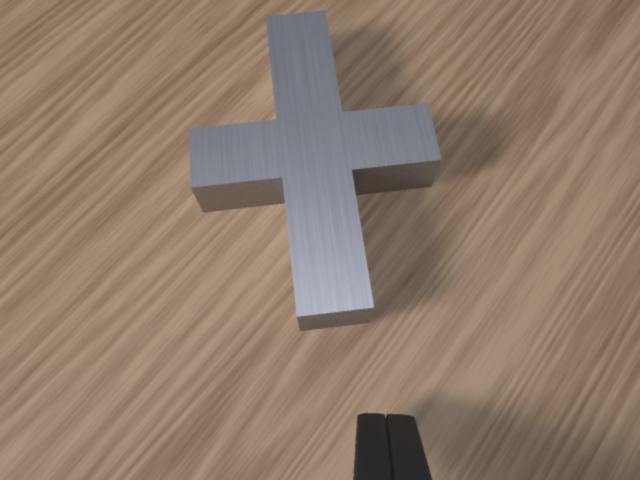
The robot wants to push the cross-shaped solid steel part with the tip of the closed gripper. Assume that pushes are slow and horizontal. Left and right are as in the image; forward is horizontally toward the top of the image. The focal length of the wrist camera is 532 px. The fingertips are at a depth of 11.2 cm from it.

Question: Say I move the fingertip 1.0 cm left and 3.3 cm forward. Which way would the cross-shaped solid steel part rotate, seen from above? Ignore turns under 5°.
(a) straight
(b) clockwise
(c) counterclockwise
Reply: a
